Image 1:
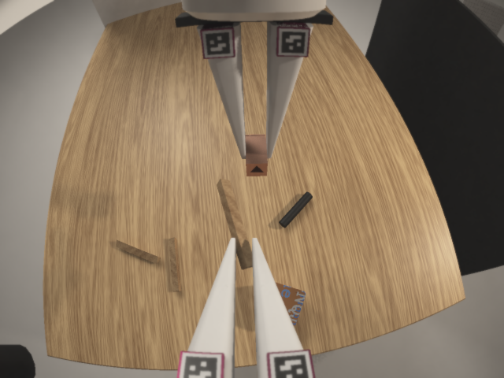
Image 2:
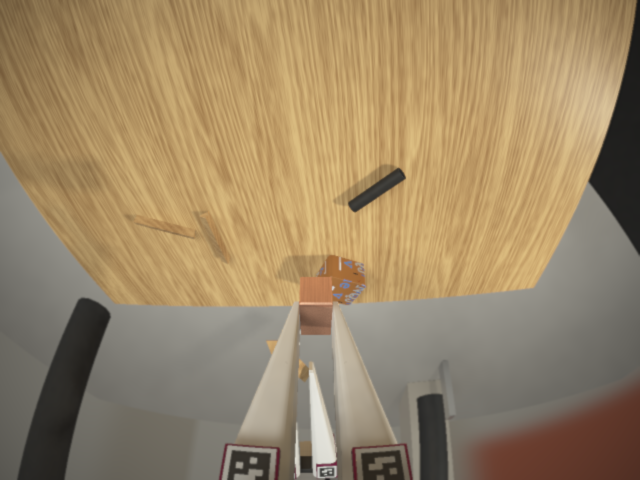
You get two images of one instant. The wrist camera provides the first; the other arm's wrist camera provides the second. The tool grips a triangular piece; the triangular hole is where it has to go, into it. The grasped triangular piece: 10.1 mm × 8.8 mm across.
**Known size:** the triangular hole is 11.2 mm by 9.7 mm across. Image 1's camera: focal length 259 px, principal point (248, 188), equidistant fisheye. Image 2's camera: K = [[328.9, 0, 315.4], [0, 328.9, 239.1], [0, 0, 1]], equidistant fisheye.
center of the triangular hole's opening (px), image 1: (256, 170)
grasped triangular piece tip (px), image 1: (222, 180)
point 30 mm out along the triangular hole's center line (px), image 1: (258, 206)
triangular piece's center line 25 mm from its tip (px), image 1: (231, 213)
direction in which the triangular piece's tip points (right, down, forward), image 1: [-0.30, -0.89, 0.34]
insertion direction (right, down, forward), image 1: [-0.02, -0.88, 0.48]
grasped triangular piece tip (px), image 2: (272, 344)
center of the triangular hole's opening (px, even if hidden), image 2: (315, 321)
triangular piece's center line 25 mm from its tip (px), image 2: (287, 358)
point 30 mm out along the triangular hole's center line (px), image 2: (315, 347)
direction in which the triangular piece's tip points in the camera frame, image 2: [-0.28, -0.62, -0.73]
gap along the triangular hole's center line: 13.1 mm
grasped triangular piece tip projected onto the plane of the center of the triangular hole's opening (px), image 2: (270, 333)
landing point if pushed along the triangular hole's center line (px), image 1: (222, 165)

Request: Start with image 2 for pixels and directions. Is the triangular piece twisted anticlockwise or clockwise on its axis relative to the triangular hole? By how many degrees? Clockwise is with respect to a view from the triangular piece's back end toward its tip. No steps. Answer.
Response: 6° anticlockwise

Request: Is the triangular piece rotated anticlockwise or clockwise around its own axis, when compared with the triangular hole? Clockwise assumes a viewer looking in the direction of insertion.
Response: anticlockwise

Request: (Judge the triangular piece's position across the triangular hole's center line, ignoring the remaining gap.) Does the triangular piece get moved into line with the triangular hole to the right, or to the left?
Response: right

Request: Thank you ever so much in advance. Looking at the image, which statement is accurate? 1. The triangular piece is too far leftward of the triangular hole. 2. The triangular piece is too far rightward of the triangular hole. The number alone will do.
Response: 1

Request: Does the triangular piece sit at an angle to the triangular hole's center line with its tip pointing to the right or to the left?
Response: left

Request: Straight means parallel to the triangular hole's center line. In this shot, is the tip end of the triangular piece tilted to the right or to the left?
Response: It's tilted to the left.

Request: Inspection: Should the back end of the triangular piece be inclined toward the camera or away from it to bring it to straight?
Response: The back end should be inclined 6° toward the camera.

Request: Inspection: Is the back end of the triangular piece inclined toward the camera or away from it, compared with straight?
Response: The back end is inclined 6° away from the camera.

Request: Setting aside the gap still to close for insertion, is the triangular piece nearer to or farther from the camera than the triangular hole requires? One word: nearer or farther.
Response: nearer

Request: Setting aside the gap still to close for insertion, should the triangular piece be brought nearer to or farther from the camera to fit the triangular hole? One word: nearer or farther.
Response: farther
